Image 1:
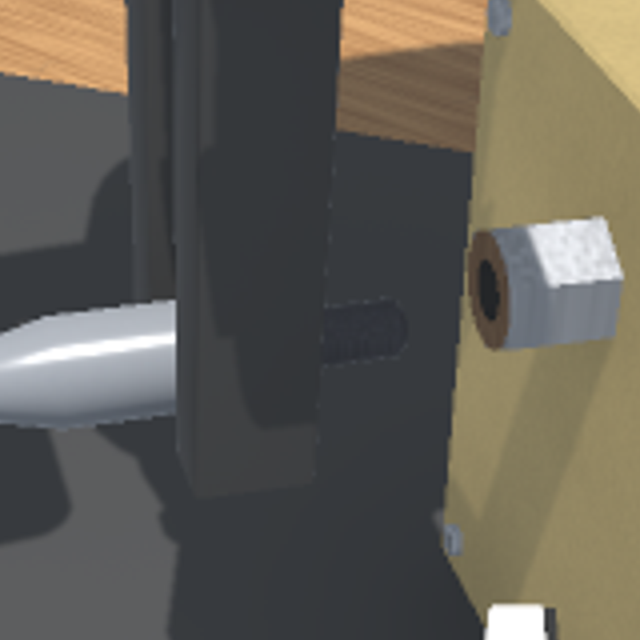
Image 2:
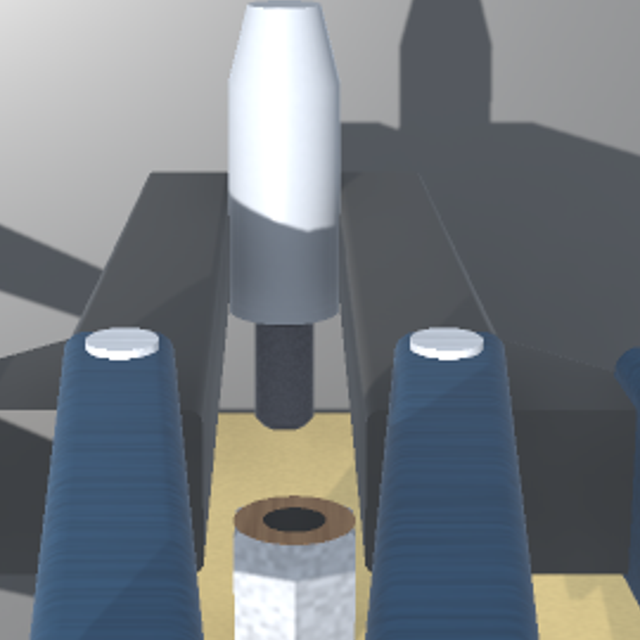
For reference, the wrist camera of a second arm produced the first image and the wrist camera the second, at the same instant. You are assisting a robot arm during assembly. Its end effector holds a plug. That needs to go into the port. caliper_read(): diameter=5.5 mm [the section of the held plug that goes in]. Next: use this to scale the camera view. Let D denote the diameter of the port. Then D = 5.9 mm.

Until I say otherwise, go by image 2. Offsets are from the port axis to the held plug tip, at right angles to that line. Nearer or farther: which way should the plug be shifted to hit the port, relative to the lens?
Nearer

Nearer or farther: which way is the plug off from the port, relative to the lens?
Farther

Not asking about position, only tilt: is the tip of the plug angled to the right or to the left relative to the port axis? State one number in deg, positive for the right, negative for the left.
0

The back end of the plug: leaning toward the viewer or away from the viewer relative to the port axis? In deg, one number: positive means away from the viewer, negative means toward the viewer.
1

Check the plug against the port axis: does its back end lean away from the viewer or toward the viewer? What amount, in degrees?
away, 1°
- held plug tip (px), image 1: [402, 326]
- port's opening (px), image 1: [488, 290]
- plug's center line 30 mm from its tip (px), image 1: [77, 370]
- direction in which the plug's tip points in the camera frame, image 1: [0.94, -0.16, 0.29]
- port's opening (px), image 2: [294, 520]
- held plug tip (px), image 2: [284, 423]
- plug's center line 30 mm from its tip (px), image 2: [284, 104]
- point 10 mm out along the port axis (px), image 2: [294, 418]
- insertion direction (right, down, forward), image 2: [0.00, 0.97, 0.24]
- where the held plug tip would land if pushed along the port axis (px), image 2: [284, 510]
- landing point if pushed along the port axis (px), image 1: [490, 315]

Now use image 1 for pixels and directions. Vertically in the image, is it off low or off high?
Low

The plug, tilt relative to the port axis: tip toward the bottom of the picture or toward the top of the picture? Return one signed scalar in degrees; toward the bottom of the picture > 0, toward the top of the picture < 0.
-1

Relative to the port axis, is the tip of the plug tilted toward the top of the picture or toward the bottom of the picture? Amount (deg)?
up, 1°
